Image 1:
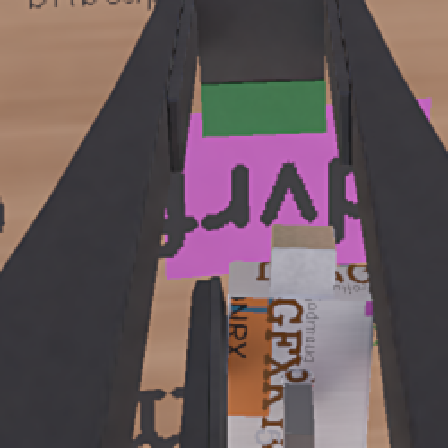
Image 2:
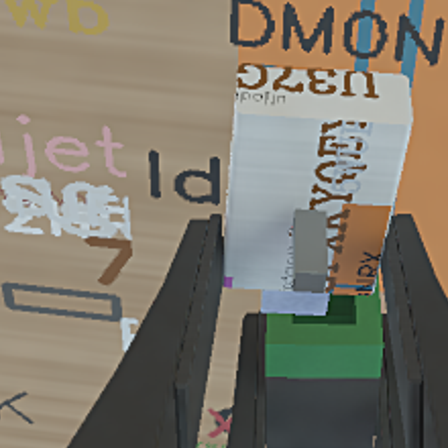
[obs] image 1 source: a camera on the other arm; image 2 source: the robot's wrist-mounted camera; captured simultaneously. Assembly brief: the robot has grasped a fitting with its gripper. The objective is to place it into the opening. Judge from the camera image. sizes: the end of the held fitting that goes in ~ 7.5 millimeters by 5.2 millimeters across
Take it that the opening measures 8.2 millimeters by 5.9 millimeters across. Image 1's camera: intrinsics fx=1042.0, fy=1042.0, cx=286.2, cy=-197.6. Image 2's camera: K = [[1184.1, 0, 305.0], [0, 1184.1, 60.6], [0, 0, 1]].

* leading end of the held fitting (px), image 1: (303, 236)
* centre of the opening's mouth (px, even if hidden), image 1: (264, 109)
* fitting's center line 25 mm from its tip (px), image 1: (293, 426)
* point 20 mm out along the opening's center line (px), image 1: (270, 253)
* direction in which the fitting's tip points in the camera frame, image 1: [0.05, -0.99, -0.15]
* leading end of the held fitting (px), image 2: (293, 296)
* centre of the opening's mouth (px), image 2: (323, 305)
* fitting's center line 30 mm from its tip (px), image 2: (321, 113)
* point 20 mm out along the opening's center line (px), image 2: (329, 196)
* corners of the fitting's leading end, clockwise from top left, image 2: (261, 276), (324, 280), (325, 316), (260, 313)
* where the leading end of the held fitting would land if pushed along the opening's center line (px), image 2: (291, 359)
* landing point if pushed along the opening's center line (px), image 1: (300, 144)
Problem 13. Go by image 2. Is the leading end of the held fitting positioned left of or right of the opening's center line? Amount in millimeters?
left, 4 mm
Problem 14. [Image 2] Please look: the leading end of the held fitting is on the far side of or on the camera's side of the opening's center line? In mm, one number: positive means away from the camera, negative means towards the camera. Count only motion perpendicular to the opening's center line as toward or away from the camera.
-9
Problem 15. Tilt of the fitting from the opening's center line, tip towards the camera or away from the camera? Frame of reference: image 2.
away
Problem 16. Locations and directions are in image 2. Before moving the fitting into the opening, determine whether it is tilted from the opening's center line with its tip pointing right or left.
left
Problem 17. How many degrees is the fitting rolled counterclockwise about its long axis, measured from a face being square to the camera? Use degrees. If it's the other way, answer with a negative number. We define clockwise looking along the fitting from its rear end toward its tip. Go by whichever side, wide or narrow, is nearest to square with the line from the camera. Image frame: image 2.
7
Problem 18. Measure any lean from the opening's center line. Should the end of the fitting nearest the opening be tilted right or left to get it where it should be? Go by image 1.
left
